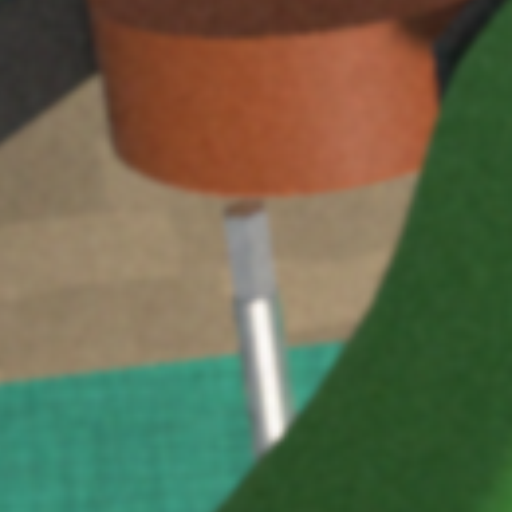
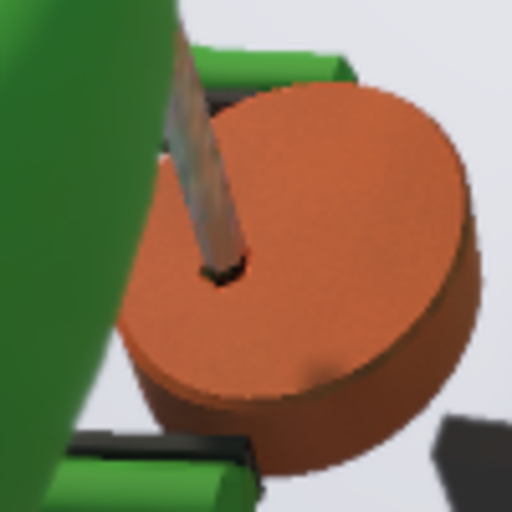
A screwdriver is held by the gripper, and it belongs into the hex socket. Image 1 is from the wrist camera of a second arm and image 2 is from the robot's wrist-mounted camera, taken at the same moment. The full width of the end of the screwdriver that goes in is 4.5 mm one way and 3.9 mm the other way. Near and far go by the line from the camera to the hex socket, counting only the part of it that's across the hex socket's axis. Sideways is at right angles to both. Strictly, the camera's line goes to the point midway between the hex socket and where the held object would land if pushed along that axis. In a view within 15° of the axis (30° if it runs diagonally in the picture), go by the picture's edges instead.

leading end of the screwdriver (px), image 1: [244, 207]
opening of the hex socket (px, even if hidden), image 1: [263, 134]
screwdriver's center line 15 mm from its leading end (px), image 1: [260, 332]
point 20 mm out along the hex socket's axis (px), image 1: [285, 309]
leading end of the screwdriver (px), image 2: [225, 254]
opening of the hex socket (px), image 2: [226, 264]
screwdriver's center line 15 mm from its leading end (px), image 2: [201, 175]
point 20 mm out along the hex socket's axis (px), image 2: [195, 162]
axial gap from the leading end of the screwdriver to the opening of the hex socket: 10 mm
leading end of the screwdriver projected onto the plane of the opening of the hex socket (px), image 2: [239, 302]
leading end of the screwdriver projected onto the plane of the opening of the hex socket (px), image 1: [232, 121]
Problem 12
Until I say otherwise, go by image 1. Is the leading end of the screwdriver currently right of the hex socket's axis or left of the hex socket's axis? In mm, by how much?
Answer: 3 mm left
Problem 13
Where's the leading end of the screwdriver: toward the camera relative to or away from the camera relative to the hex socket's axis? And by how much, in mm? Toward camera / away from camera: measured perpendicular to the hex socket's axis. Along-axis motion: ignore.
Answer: 4 mm away
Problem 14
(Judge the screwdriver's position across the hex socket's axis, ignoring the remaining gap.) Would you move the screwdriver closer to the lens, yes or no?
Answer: Yes
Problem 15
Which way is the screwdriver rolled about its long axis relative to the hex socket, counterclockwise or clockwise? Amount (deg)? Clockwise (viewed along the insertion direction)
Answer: Unclear from this view: probably between 24 deg clockwise and 11 deg counterclockwise. A closer look or another angle would help.
